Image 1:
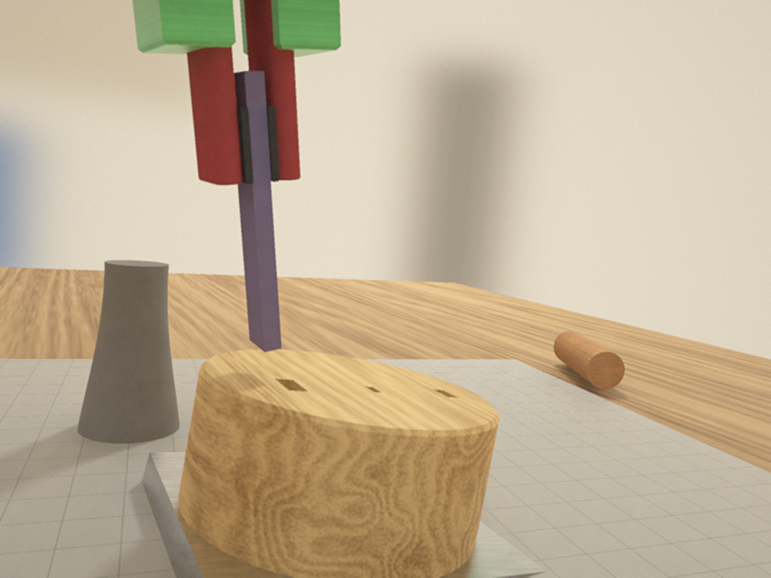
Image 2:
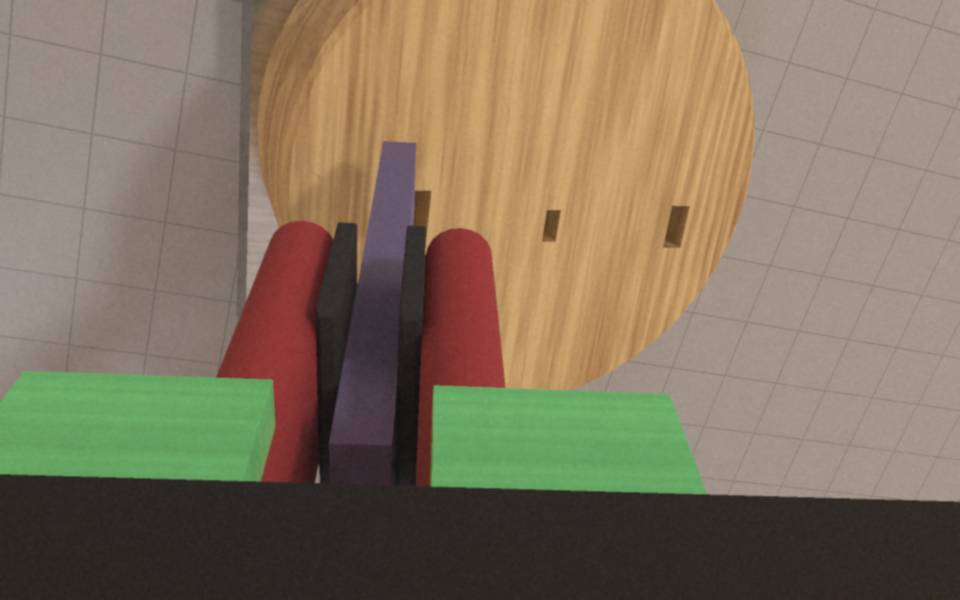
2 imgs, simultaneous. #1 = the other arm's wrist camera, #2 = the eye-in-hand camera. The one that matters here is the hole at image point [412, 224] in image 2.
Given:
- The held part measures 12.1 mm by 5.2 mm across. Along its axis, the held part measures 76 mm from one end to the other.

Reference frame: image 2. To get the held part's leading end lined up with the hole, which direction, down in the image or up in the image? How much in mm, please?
Down, 11.7 mm
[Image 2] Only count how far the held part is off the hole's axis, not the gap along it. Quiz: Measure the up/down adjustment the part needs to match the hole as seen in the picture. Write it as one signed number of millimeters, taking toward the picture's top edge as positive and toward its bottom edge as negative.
-11.7 mm
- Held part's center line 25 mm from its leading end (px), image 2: (390, 245)
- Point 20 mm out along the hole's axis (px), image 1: (303, 315)
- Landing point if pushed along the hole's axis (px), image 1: (260, 373)
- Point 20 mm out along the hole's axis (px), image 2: (443, 268)
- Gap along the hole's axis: 8.8 mm
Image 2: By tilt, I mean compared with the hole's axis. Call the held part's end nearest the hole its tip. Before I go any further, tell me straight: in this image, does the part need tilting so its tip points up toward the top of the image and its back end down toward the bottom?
No
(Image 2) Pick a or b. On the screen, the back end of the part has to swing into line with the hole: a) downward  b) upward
b
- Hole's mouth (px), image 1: (291, 384)
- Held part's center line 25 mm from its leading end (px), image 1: (259, 261)
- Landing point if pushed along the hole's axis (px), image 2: (386, 162)
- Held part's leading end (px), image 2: (399, 177)
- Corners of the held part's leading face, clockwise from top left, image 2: (383, 141), (416, 142), (414, 213), (382, 211)
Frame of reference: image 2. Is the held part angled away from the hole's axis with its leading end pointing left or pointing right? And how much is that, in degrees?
Right, 16°
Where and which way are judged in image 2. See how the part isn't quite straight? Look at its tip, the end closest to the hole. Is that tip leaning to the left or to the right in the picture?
Right
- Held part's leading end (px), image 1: (265, 344)
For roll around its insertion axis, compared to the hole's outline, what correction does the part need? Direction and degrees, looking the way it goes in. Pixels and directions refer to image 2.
Clockwise 4°
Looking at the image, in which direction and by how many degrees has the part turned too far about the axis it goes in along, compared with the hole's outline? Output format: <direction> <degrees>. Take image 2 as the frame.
counterclockwise 4
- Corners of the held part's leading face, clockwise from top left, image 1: (249, 340), (266, 336), (281, 348), (264, 352)
